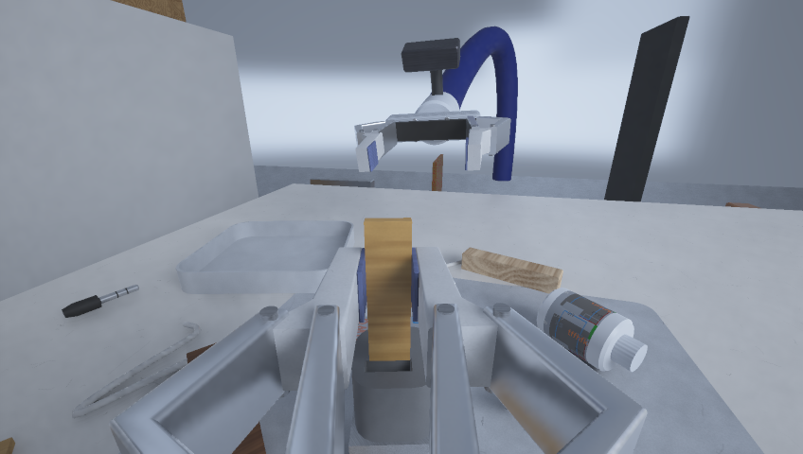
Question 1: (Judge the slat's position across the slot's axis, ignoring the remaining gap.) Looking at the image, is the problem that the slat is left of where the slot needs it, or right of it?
It's right of it.
